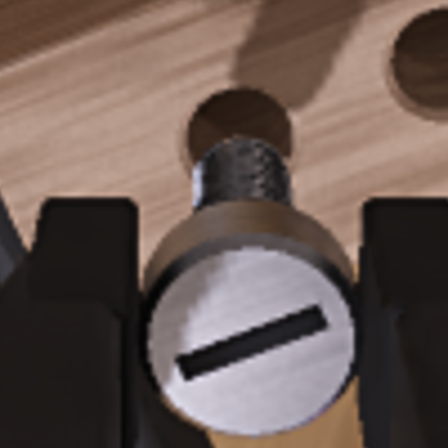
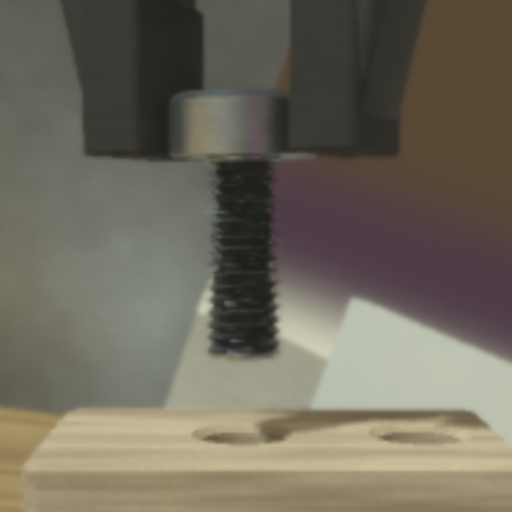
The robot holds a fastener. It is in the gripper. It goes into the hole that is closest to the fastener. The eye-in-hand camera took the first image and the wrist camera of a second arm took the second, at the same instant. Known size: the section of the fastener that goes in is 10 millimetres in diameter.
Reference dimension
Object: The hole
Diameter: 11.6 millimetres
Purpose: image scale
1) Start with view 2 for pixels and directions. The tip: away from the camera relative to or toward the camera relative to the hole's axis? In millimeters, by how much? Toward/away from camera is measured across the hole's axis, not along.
0 mm
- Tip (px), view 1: x=242, y=180
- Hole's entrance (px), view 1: x=240, y=141
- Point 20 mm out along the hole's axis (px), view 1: x=244, y=223
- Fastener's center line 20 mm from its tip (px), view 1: x=247, y=271
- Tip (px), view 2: x=243, y=355
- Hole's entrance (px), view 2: x=243, y=433
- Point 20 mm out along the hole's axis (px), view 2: x=243, y=281
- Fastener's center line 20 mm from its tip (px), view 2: x=243, y=199
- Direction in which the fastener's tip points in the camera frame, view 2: [0.00, 0.99, 0.17]
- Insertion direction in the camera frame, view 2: [0.00, 0.99, 0.17]
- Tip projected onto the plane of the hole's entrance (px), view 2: x=243, y=433
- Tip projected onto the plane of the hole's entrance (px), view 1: x=240, y=140
